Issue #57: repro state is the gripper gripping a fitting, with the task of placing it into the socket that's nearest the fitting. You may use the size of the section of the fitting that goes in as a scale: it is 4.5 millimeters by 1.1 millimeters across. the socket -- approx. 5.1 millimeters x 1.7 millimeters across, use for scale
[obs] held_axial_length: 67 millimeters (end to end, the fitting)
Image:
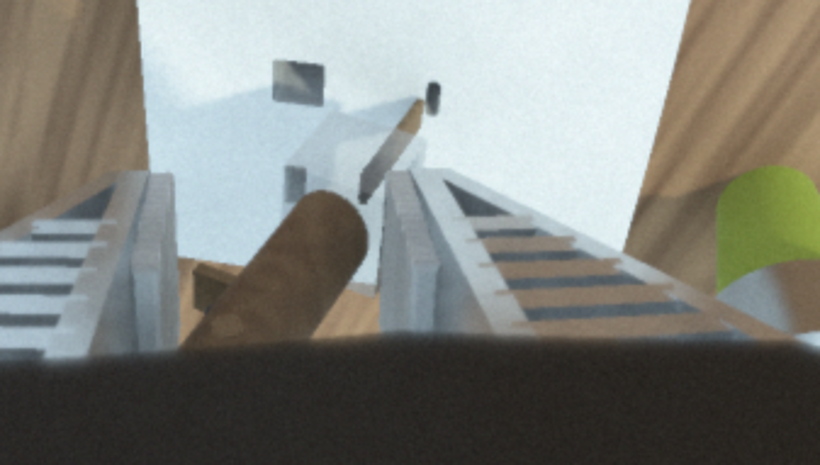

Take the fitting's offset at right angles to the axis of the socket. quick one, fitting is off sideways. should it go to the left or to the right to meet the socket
to the right

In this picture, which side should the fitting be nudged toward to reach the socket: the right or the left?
It should be nudged toward the right.

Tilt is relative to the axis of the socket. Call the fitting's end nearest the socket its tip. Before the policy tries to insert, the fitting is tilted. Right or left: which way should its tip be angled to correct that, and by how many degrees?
Left, 16 degrees

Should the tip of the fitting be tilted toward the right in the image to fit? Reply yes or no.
no

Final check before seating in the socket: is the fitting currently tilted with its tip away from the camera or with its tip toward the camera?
It is tilted with its tip 4° away from the camera.

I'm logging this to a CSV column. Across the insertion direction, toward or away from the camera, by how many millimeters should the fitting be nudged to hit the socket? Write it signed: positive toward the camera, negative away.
1.5

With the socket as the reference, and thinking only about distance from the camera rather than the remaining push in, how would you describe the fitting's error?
Further from the camera than the target
